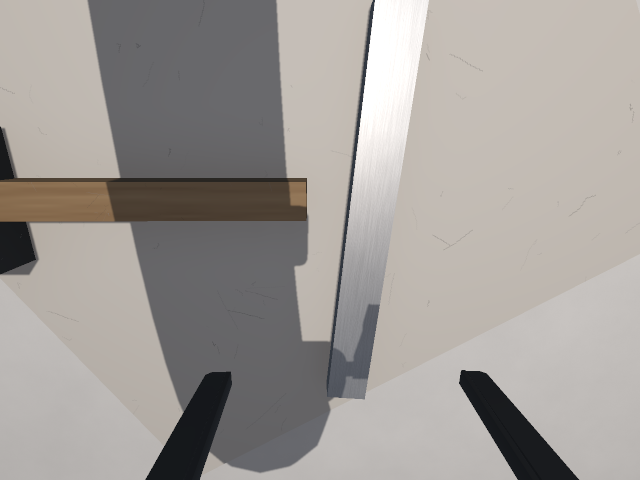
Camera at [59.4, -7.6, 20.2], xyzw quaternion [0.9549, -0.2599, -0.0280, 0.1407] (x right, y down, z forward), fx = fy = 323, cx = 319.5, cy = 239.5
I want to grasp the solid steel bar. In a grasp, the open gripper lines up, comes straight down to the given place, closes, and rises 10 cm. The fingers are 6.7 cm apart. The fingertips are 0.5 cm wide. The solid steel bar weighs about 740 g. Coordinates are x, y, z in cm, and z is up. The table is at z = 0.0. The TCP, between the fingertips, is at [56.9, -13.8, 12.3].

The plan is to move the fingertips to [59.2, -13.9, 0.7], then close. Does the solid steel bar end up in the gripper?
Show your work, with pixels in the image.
Open fingertips: [308, 235] and [414, 236]
Their height above the table: 0.7 cm
Way in: clear.
The fingers overlap it by 0.7 cm from their tips.
Width at the pads: 2.7 cm
Once gripped, the pads press on it about 5° from head-on.
Weight: about 740 g
Center of mass: [367, 229], 0.4 cm horizontally from the middle of where it's gripped
The pads can hold that.
Answer: Yes.

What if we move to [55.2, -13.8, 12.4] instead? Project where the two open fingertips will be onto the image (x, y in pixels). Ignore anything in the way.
[183, 404] and [408, 402]

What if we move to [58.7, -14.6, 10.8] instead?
[301, 341] and [498, 341]

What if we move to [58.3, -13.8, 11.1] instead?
[277, 332] and [483, 332]

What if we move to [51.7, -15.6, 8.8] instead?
[176, 404] and [332, 403]
